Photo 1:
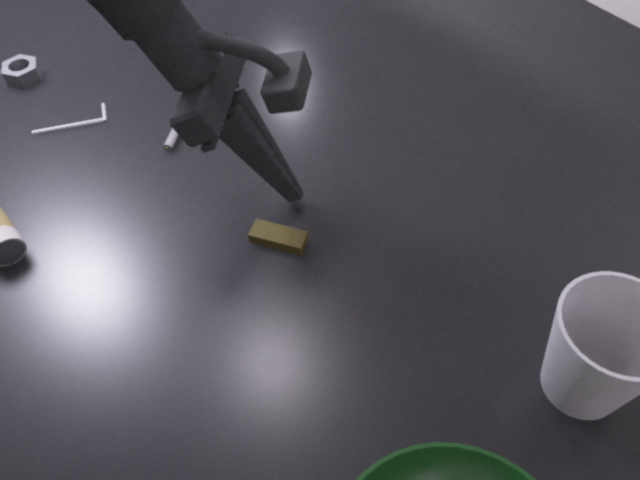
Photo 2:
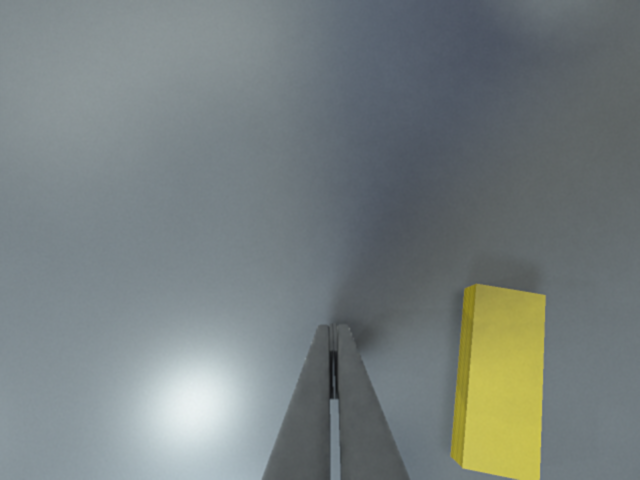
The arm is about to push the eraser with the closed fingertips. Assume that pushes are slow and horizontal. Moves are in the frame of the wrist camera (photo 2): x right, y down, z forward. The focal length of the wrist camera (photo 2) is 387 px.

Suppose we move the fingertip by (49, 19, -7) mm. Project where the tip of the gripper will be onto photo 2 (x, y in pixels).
(495, 414)

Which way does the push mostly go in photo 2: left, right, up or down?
right

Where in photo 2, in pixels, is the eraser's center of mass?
(498, 375)

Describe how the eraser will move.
It slides, and turns counterclockwise by about 30° (seen from above).

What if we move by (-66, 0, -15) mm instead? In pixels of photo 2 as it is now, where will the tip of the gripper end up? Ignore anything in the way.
(97, 360)
